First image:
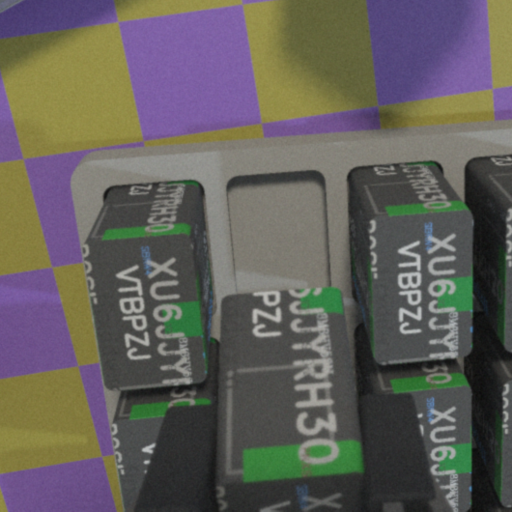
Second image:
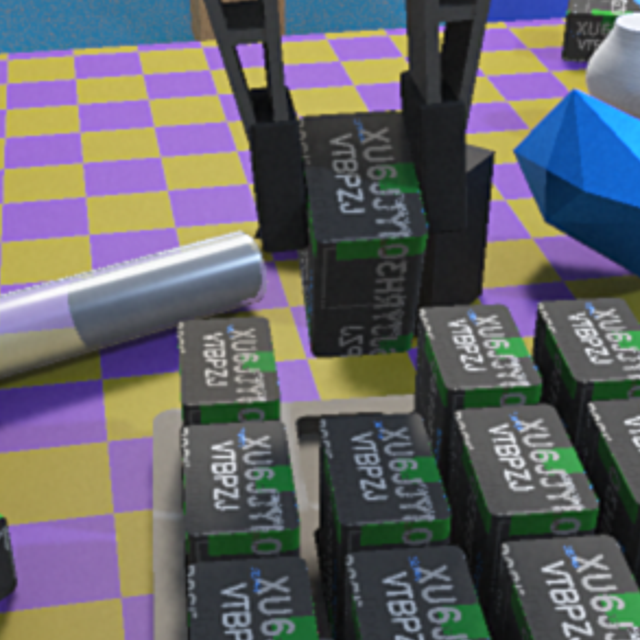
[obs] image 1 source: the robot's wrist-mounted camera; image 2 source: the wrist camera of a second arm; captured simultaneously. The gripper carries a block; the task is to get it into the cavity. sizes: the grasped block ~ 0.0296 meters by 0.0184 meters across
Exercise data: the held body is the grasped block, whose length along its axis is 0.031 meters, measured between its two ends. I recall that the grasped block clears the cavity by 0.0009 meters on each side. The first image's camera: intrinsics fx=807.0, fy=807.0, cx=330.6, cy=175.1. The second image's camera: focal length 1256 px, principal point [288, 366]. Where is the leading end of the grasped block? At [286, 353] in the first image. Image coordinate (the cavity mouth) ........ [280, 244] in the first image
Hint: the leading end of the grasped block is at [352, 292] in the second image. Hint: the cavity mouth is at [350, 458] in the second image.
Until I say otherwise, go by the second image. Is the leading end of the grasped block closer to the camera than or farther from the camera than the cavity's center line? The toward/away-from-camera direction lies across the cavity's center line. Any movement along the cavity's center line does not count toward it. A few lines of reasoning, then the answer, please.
The second image: leading end at [352, 292], cavity at [350, 458]
The first image: leading end at [286, 353], cavity at [280, 244]
Let g be the gap along the axis, d the offset away from the second image's camera, and s the offset to the right in the second image
s ≈ -0.5 mm
In the second image it looks 30.8 mm out along the axis: 0.79 g + 0.61 d = 30.8
In the first image it looks 17.6 mm out along the axis: 0.39 g - 0.91 d + 0.16 s = 17.6
Solving: g = 40.6 mm, d = -2.0 mm
Answer: closer
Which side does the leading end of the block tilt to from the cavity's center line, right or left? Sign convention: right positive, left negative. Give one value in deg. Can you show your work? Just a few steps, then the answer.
Leading end at [352, 292]
30 mm back along its center line: [360, 177]
If it were straight, that would be at [356, 141]
The difference has a component of 4.8 px right
At about 5.89 px/mm, that's 4.8 / 5.89 = 0.8 mm
Its back end leans asin(0.8 / 30) = 2° that way, so its leading end points left
Answer: -2
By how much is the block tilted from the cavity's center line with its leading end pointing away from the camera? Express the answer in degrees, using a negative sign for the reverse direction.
20
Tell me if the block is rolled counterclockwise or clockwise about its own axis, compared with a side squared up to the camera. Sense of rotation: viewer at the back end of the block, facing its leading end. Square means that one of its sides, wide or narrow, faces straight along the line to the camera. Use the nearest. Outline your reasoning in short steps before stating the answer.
Across its leading end, its midline runs from [303, 295] to [401, 288]
Square to the camera, that would run from [303, 288] to [401, 295]
So it's rolled about 10° counterclockwise
Answer: counterclockwise
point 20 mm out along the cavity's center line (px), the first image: [284, 286]
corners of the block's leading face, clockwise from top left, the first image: [219, 294], [342, 285], [343, 404], [237, 413]
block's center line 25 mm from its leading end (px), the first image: [294, 497]
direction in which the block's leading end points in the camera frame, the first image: [-0.09, -0.62, 0.78]
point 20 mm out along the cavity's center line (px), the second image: [352, 377]
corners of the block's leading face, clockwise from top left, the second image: [295, 236], [390, 229], [413, 352], [311, 359]
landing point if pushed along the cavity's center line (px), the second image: [347, 464]
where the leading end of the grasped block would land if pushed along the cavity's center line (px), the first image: [277, 252]
